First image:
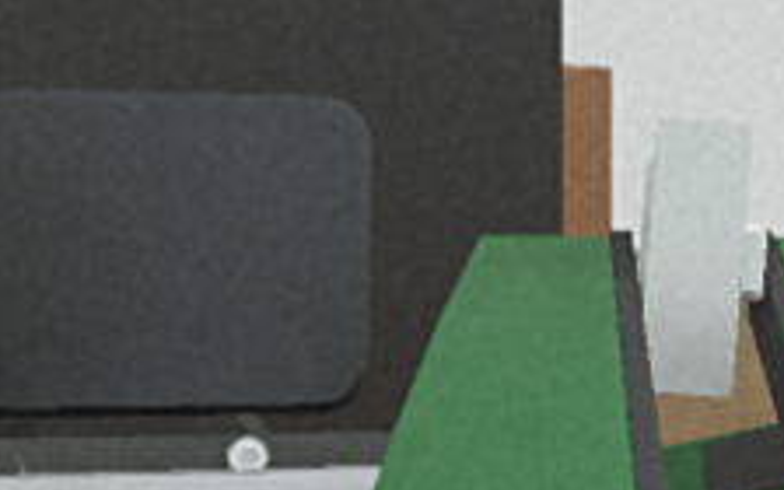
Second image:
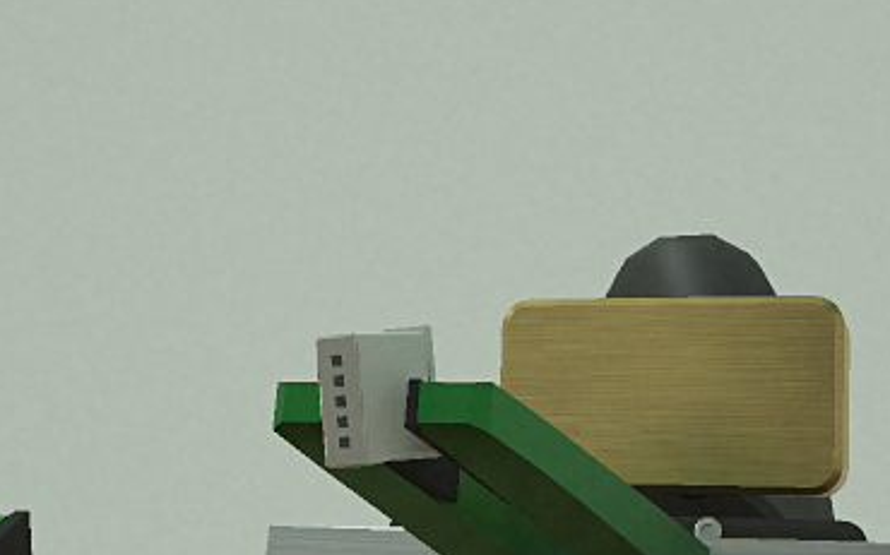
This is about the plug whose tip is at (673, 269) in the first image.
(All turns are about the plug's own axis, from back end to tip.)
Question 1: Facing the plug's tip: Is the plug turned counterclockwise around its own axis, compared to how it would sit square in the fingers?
Yes

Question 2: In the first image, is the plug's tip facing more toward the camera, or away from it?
Away

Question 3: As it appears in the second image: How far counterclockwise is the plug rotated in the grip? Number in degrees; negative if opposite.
5

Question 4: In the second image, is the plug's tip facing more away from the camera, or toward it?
Toward
